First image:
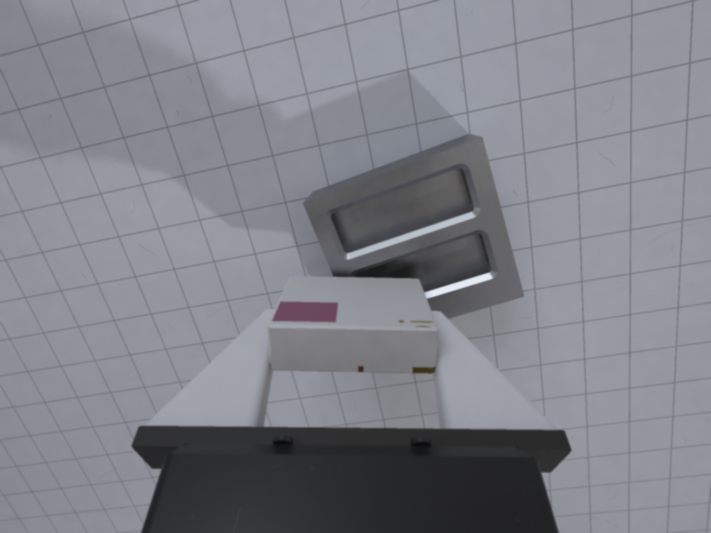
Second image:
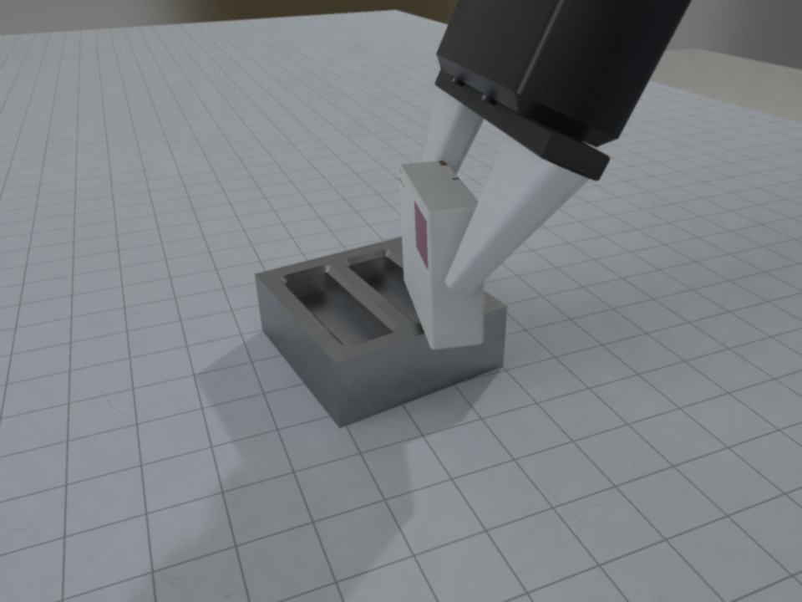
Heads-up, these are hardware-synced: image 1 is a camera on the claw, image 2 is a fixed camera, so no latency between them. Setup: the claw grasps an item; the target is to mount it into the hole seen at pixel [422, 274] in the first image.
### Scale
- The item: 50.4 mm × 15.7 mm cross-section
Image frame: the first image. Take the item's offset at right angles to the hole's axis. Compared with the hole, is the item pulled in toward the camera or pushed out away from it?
Pushed out
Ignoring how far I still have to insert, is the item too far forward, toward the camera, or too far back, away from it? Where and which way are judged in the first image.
It's too far back.
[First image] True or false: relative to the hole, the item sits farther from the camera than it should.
True
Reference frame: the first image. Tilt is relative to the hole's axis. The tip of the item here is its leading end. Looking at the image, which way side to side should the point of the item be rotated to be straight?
Right
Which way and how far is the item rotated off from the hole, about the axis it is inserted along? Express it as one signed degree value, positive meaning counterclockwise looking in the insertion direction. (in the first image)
-21.6°
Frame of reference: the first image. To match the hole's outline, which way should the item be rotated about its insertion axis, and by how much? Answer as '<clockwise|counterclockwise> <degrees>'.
counterclockwise 21.6
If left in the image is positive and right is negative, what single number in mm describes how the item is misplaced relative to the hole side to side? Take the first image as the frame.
+26.6 mm
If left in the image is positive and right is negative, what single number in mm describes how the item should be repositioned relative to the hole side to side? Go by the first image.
-26.6 mm
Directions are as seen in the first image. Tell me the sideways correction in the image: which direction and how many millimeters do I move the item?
Right, 26.6 mm
